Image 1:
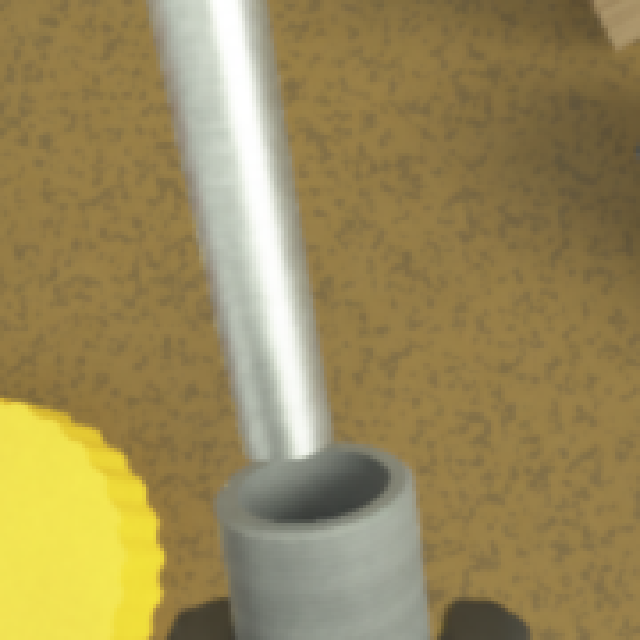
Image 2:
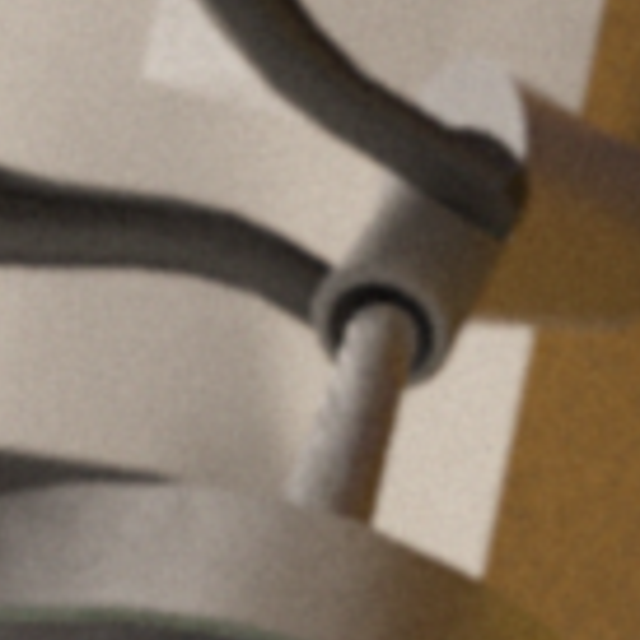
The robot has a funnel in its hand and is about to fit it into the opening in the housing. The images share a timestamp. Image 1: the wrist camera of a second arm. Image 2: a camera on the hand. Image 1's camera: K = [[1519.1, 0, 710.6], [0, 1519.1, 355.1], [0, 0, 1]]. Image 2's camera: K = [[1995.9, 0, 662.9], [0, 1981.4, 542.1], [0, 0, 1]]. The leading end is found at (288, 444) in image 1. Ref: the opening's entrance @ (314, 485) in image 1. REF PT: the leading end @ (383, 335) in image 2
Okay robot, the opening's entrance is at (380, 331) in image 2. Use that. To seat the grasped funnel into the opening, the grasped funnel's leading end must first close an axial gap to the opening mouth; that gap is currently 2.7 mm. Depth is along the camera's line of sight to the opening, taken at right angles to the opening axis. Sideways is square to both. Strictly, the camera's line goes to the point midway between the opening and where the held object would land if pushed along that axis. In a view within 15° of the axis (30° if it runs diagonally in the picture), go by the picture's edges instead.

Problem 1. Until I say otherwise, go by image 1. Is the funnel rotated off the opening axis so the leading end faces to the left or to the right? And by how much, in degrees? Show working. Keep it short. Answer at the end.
Leading end at (288, 444)
20 mm back along its center line: (230, 125)
If it were straight, that would be at (244, 132)
The difference has a component of 14.0 px to the left
At about 18.08 px/mm, that's 14.0 / 18.08 = 0.8 mm
Its rear end leans asin(0.8 / 20) = 2° that way, so its leading end points to the right
Final answer: 2 degrees right
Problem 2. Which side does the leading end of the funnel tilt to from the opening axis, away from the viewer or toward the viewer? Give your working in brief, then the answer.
If it were straight, the funnel would be seen about 64° from end-on
It's seen about 71° from end-on
Its rear end leans 71 - 64 = 7° away from the viewer, so its leading end points toward the viewer
Final answer: toward
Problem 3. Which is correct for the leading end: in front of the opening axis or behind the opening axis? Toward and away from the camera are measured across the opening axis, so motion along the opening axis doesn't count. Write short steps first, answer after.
Image 1: leading end at (288, 444), opening at (314, 485)
Image 2: leading end at (383, 335), opening at (380, 331)
Let g be the gap along the axis, d the offset away from image 1's camera, and s the offset to the right in image 1
s ≈ -1.2 mm
In image 1 it looks 2.7 mm out along the axis: 0.88 g + 0.47 d = 2.7
In image 2 it looks 0.3 mm across the axis (right is positive): 0.92 d + 0.38 s = 0.3
Solving: g = 2.6 mm, d = 0.8 mm
Final answer: behind
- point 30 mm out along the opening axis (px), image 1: (250, 4)
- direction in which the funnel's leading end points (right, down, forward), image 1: [0.09, 0.95, 0.31]
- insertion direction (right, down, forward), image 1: [0.01, 0.91, 0.41]
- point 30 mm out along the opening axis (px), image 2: (268, 521)
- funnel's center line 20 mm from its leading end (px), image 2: (346, 454)
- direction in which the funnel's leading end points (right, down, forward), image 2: [0.02, -0.53, 0.85]
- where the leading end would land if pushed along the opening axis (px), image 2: (392, 321)
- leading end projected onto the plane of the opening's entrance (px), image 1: (293, 481)
